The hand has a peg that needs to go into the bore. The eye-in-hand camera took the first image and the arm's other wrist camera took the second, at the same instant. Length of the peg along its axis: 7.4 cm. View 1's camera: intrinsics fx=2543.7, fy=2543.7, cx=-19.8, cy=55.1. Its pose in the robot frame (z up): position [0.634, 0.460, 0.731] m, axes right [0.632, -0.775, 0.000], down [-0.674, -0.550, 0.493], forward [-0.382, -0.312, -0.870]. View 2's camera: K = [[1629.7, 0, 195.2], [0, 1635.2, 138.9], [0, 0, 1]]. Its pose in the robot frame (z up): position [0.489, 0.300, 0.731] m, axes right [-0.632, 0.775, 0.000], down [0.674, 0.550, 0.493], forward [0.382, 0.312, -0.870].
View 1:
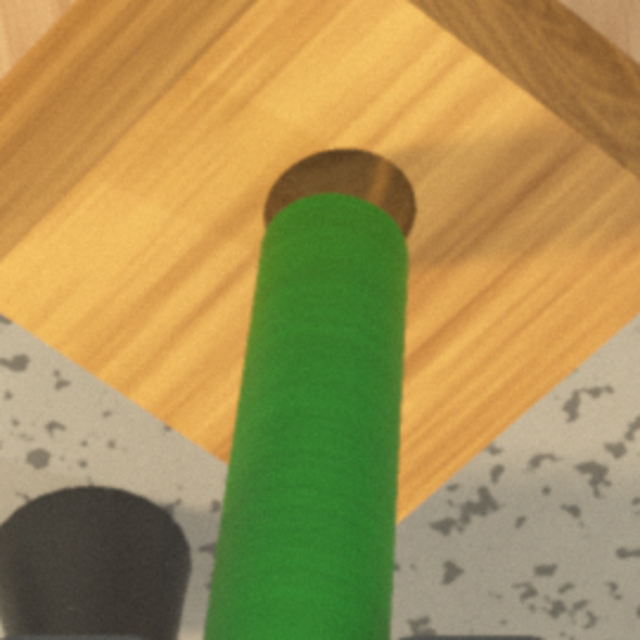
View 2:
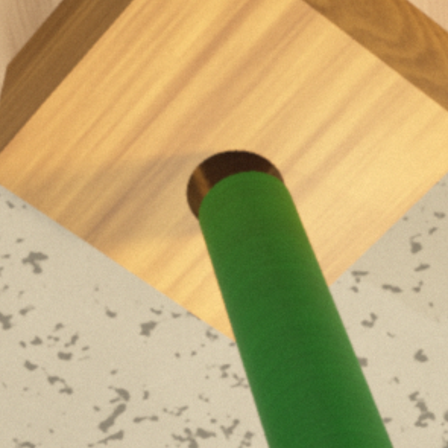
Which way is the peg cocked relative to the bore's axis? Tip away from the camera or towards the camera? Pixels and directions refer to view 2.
towards
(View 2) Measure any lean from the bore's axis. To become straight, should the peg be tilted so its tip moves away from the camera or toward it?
It should be tilted so its tip moves away from the camera.
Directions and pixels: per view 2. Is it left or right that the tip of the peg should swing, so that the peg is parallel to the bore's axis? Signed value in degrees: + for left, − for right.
-10
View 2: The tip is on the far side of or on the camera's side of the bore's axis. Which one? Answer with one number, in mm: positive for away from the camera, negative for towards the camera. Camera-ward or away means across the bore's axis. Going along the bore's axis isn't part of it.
-0.6
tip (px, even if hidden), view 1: [335, 248]
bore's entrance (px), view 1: [339, 213]
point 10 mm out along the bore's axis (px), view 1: [356, 285]
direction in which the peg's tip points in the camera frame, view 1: [0.17, -0.45, 0.87]
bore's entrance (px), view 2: [236, 193]
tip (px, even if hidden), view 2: [243, 206]
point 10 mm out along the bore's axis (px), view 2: [237, 238]
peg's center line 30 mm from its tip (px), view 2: [301, 367]
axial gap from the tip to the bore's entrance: 4.1 mm
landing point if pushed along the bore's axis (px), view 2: [243, 188]
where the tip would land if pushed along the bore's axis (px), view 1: [328, 219]
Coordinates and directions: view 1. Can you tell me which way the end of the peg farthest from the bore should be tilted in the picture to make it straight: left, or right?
Right
